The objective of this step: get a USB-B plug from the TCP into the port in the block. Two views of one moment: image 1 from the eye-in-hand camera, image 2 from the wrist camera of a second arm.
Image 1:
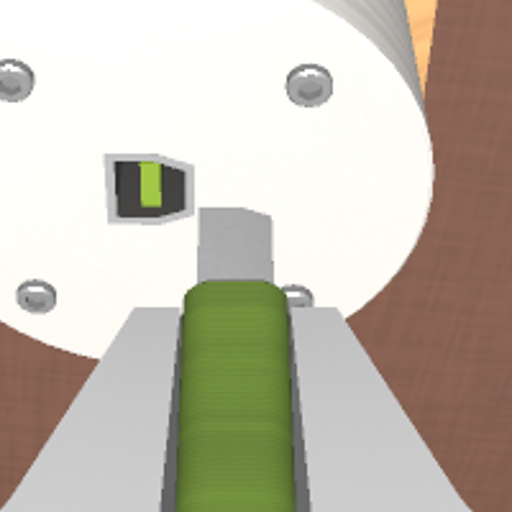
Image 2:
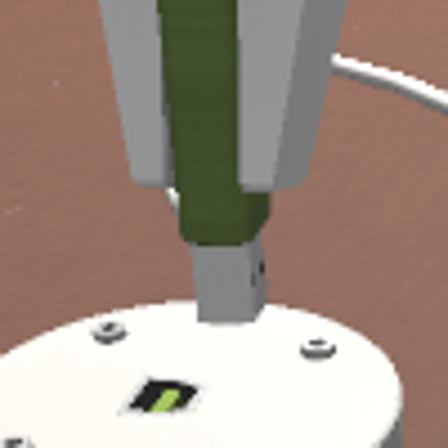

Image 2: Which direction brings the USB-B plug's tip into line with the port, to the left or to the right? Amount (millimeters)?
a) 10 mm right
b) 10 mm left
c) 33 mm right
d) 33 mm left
b
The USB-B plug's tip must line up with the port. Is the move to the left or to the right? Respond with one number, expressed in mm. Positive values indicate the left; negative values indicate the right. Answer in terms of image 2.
10
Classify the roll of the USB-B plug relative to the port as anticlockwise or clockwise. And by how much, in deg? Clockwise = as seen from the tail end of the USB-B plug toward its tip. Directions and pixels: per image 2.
1 deg anticlockwise
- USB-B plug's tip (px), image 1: (235, 234)
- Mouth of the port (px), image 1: (150, 190)
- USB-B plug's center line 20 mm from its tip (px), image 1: (235, 386)
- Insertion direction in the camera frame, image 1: [0.00, -0.63, 0.78]
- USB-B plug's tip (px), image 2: (234, 312)
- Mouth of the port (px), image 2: (164, 396)
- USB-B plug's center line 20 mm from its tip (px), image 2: (221, 169)
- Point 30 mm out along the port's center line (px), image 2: (140, 187)
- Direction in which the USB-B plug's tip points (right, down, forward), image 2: [0.06, 0.86, 0.50]
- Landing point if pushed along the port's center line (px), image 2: (241, 387)
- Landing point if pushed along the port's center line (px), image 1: (235, 162)
